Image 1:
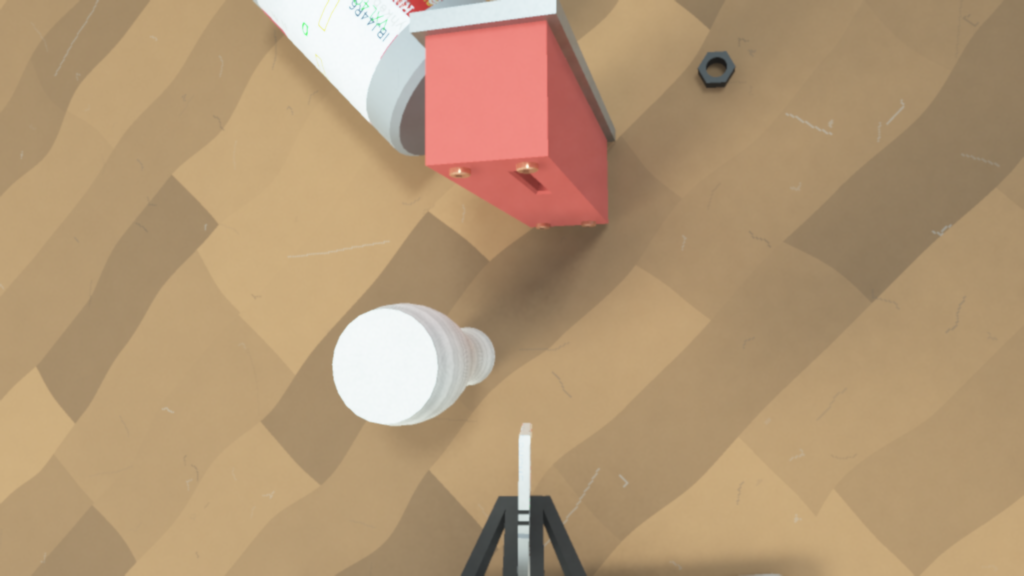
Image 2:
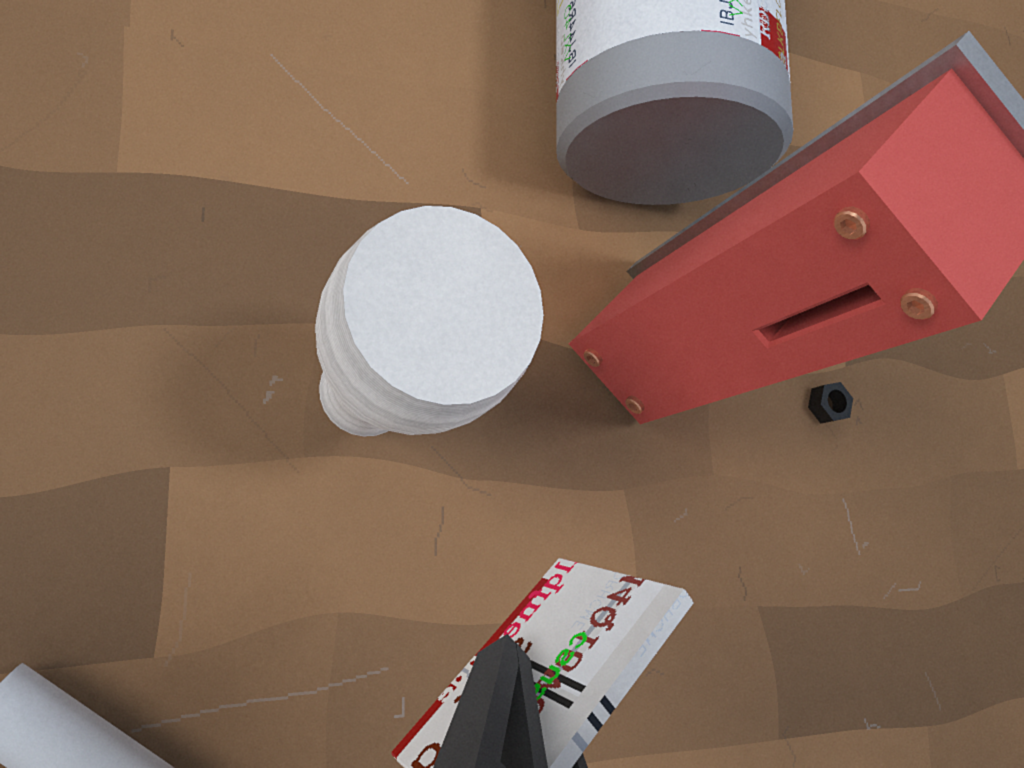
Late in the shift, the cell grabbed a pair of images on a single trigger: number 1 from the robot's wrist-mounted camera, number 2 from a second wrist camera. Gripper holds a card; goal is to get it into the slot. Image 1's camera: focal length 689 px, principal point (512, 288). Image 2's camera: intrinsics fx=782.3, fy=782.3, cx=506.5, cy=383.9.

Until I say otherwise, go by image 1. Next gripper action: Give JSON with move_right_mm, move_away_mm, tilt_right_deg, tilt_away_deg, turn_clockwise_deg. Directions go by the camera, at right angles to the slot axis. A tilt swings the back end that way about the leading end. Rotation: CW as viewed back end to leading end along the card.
{"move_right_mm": 1.8, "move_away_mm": 6.3, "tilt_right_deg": 1, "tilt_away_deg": 2, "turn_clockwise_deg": -13}
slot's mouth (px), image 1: (531, 183)
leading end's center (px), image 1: (525, 428)
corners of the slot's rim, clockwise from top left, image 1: (511, 172), (524, 171), (549, 193), (538, 193)
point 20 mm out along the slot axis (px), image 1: (532, 270)
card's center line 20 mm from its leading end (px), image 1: (524, 523)
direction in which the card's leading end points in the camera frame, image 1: [0.01, -1.00, 0.10]
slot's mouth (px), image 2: (812, 318)
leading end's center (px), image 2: (620, 577)
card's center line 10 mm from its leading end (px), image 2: (569, 639)
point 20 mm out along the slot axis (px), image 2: (743, 401)
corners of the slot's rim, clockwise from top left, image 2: (756, 332), (866, 287), (879, 302), (766, 344)
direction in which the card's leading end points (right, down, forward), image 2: [0.65, -0.63, 0.42]
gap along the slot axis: 54.9 mm
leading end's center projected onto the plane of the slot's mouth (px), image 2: (842, 305)
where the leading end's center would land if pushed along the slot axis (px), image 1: (523, 177)
